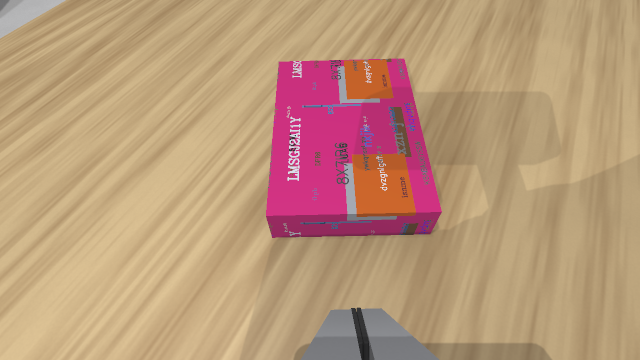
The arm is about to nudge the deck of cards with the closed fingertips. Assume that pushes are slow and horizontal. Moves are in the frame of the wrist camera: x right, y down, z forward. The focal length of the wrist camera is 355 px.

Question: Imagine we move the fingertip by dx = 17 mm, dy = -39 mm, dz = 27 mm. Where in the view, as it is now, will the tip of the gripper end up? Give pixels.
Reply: (390, 191)

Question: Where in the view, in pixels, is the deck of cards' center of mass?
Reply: (345, 137)

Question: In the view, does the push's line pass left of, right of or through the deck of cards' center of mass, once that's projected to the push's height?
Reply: Right of it

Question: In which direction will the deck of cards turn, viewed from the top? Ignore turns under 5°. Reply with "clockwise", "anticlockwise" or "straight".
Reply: anticlockwise
